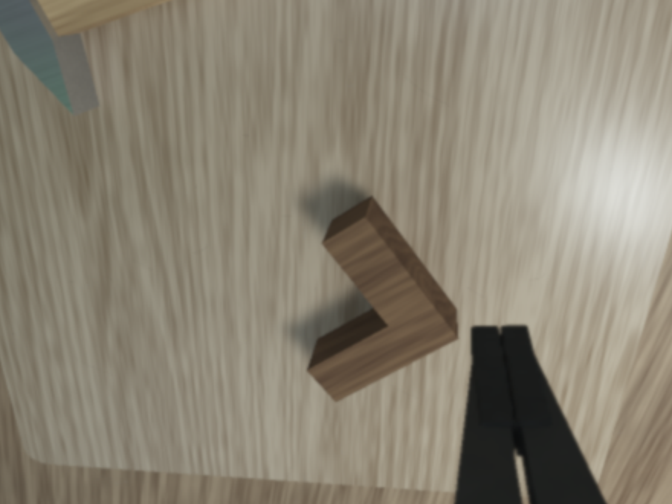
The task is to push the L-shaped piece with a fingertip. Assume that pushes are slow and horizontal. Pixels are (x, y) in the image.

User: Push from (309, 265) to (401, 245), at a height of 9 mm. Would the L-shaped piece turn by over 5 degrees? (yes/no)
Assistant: yes
